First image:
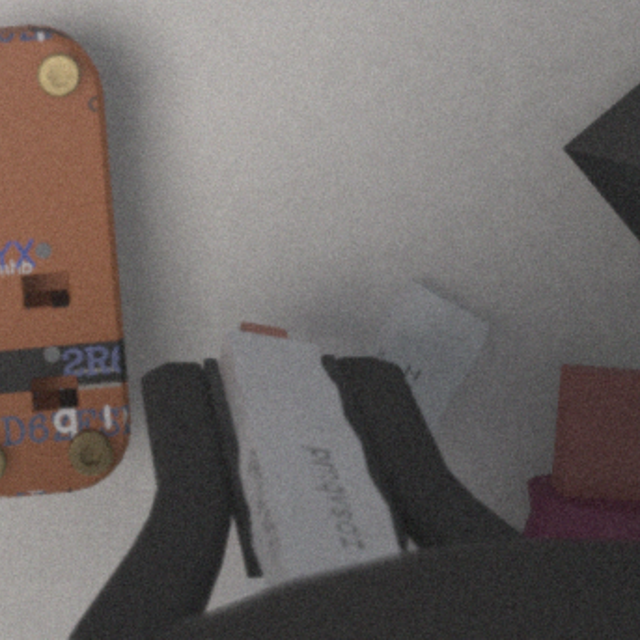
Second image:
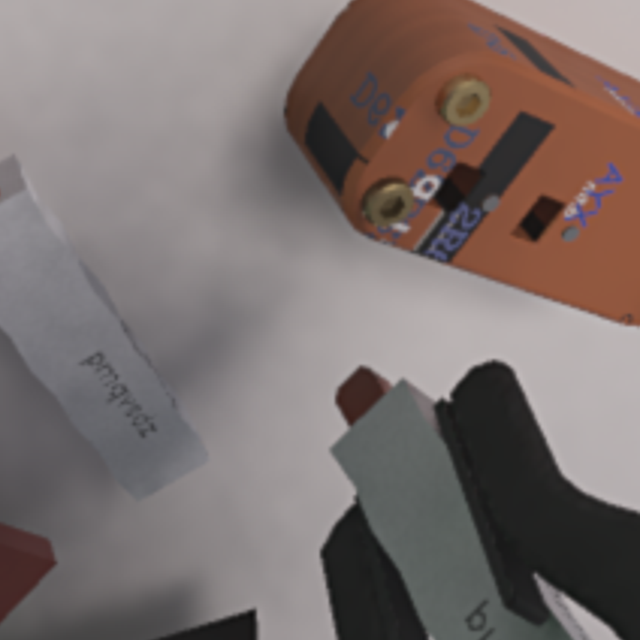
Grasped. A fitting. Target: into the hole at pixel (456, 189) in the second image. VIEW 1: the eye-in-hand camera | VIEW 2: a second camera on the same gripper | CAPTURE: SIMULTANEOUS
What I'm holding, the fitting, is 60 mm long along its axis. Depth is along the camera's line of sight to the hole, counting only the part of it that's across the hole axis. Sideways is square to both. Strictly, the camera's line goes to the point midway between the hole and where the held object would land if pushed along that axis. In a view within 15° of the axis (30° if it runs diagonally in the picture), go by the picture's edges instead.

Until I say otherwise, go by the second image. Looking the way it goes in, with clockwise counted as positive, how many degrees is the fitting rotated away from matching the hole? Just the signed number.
+14
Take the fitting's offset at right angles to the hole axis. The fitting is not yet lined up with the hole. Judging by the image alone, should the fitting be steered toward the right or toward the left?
Toward the right
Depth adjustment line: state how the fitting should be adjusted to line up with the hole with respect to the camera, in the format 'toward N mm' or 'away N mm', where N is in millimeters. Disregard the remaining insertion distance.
toward 16.7 mm
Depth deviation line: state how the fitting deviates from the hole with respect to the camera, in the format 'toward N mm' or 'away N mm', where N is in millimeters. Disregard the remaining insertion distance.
away 16.7 mm
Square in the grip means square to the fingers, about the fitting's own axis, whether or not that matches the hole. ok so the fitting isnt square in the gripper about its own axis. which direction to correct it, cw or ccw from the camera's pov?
ccw
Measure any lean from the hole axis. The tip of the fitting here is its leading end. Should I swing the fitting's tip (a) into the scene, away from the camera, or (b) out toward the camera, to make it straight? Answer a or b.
b
